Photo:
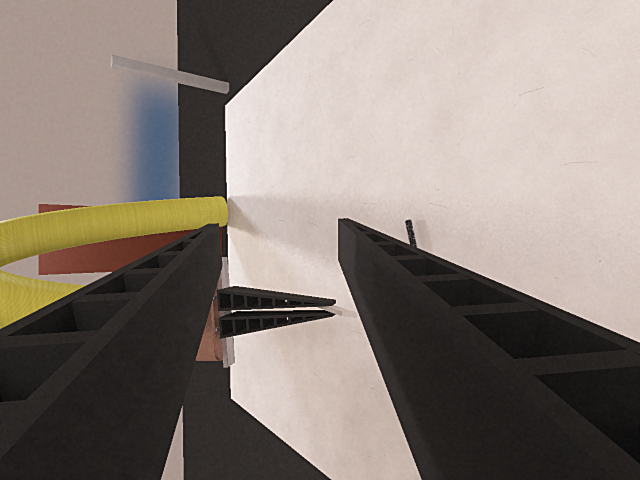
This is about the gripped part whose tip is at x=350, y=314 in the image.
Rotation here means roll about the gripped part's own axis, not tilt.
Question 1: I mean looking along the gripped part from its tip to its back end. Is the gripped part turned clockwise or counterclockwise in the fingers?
Clockwise
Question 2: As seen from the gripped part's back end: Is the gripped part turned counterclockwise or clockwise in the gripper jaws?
Counterclockwise
